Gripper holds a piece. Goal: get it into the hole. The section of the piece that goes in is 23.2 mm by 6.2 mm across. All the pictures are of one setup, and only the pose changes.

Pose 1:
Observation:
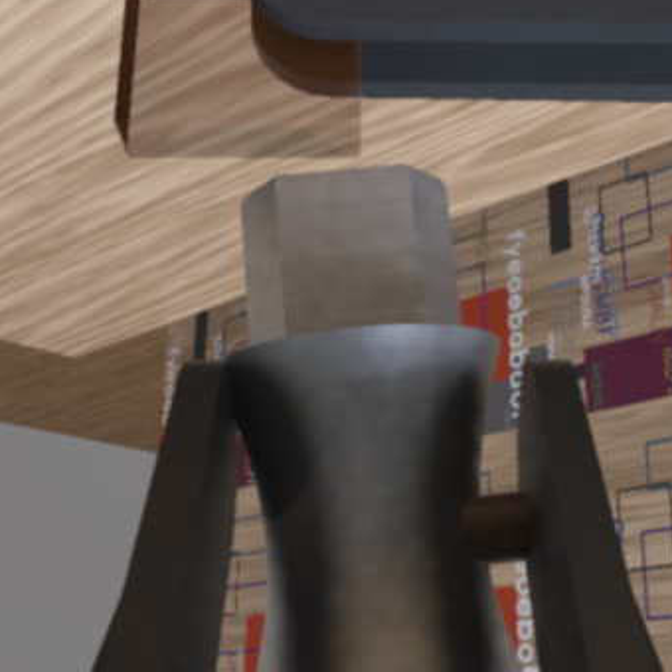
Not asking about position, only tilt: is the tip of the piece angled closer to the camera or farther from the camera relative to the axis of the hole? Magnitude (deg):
closer, 4.6°

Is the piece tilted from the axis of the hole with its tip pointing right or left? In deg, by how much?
left, 5.7°

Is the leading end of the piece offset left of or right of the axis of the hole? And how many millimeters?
right, 11 mm

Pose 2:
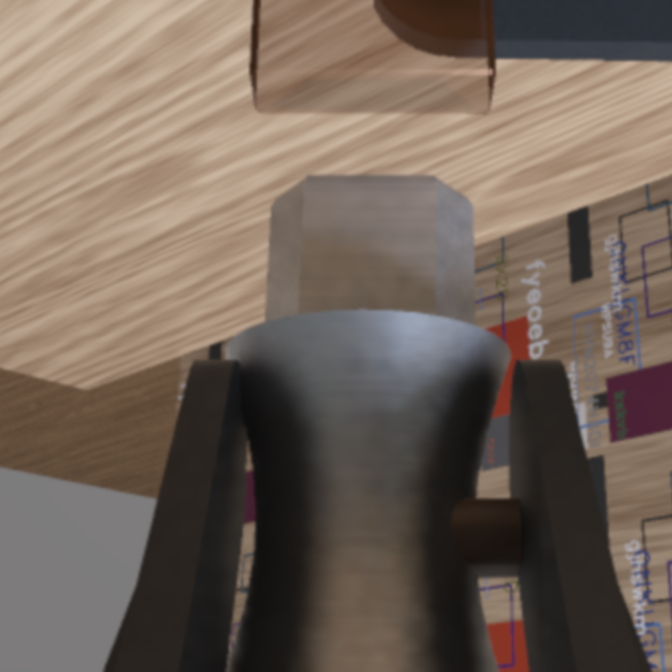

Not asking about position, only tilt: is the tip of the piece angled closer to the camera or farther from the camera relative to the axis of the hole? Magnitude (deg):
0.0°

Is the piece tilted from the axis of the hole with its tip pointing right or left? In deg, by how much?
right, 0.8°

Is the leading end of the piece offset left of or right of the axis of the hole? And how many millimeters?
0 mm
